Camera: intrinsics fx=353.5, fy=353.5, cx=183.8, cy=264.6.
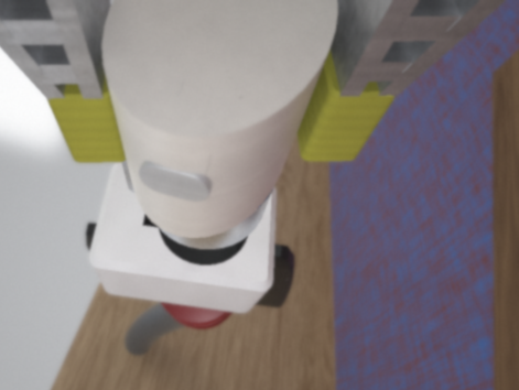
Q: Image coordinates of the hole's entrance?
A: (204, 223)

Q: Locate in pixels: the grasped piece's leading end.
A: (206, 199)

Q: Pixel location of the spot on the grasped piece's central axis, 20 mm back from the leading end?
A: (211, 144)

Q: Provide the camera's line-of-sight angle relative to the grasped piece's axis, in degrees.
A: 33.1 degrees

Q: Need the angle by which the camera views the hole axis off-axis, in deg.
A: 28.9 degrees

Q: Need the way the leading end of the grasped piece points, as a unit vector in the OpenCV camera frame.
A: [0.01, 0.38, 0.92]

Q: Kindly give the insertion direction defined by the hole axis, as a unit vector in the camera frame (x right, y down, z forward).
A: [-0.05, 0.37, 0.93]

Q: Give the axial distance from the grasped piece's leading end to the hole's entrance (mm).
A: 25.5 mm

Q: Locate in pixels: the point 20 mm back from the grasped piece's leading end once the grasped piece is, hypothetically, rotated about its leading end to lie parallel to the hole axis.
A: (217, 146)

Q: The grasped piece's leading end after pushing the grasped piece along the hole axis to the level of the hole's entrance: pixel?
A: (197, 241)

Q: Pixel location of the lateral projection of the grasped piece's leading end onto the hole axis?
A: (213, 177)

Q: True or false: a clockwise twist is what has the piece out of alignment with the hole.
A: True

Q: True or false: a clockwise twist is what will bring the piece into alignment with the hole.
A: False

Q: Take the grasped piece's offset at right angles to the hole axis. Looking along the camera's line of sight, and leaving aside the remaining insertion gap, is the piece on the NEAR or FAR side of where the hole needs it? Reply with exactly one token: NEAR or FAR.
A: NEAR

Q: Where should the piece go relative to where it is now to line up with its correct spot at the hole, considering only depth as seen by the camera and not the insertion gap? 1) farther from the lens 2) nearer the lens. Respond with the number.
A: 1
